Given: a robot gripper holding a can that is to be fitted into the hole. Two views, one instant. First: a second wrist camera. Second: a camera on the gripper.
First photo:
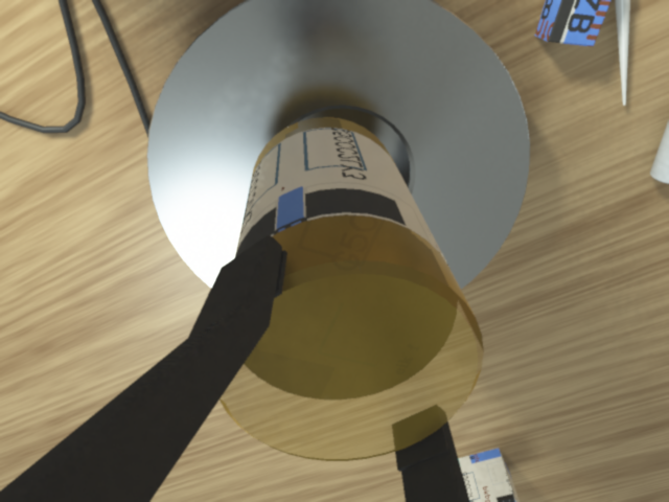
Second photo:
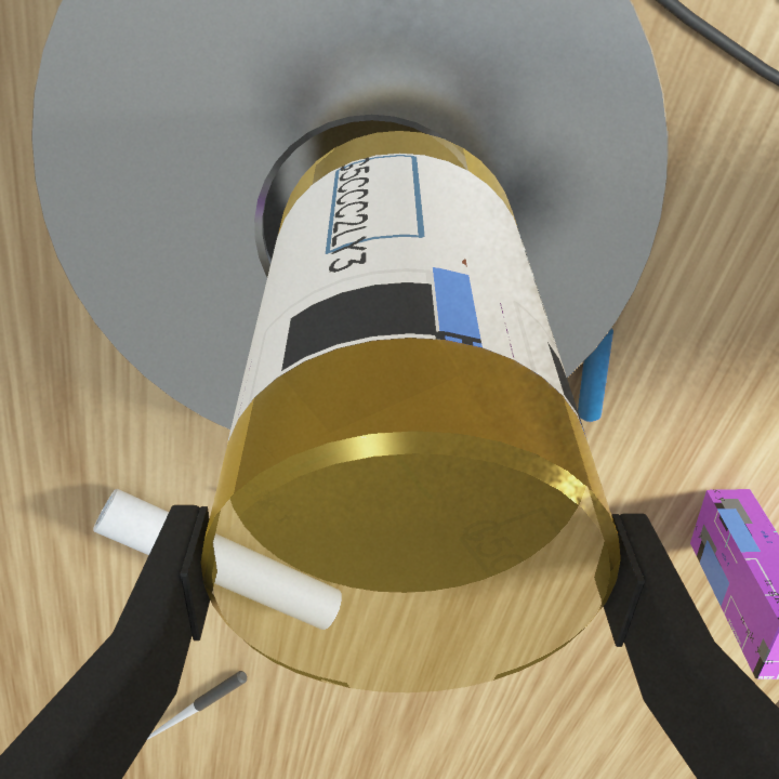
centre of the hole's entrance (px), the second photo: (373, 238)
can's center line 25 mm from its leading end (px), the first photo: (328, 214)
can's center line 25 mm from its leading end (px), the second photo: (399, 292)
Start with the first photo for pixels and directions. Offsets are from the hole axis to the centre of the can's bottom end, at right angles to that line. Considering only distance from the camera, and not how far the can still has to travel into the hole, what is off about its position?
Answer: It is too close to the camera
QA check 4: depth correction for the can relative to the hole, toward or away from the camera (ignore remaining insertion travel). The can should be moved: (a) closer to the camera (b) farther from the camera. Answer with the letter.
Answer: b
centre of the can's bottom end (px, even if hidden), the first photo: (324, 188)
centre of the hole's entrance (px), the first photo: (340, 179)
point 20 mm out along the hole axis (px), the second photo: (372, 266)
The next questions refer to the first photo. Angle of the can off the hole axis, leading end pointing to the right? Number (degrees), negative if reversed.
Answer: -4
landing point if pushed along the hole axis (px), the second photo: (396, 224)
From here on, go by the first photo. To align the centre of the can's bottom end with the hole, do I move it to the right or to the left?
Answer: right
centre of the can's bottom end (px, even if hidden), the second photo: (397, 245)
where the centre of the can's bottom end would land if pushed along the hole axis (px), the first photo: (324, 174)
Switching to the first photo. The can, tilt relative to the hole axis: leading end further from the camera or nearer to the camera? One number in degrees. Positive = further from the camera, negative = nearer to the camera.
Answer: 3
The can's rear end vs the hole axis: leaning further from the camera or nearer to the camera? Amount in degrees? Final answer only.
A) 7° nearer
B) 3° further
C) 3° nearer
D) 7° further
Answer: C
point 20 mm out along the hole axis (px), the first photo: (341, 199)
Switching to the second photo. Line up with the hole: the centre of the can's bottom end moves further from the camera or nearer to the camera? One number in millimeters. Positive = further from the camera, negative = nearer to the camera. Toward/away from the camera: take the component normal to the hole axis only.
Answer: 4.1
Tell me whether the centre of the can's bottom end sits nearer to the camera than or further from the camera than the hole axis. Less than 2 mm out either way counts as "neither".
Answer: nearer
